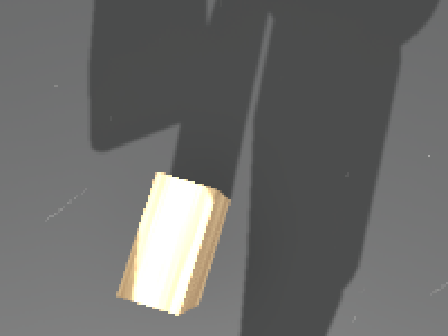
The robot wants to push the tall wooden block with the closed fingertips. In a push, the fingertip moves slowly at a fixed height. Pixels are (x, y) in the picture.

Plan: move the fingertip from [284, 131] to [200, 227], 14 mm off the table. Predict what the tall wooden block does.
It slides along with almost no turn.
